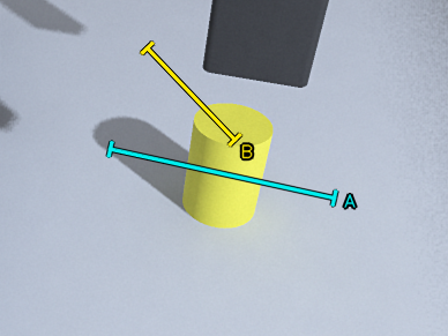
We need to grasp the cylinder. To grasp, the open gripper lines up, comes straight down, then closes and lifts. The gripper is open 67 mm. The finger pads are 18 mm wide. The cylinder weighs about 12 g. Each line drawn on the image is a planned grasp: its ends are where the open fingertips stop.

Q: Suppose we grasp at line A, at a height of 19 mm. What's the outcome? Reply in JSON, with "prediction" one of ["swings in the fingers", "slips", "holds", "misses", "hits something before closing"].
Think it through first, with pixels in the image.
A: Open fingertips: (110, 149) and (334, 198)
Way in: clear.
The fingers overlap it by 12 mm from their tips.
Width at the pads: 22 mm
Once gripped, the pads press on it about 5° from head-on.
Weight: about 12 g
Center of mass: (225, 165), 7 mm horizontally from the middle of where it's gripped
The pads can hold that.
Answer: {"prediction": "holds"}
